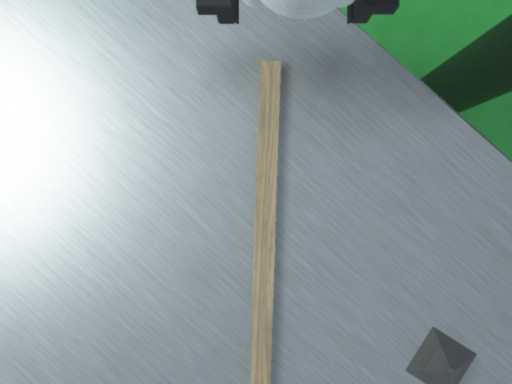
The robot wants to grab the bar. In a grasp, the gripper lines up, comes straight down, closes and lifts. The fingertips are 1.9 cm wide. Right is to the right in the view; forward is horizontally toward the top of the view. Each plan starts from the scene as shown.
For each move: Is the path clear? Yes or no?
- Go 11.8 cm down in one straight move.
No
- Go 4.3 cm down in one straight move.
Yes
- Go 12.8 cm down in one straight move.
No
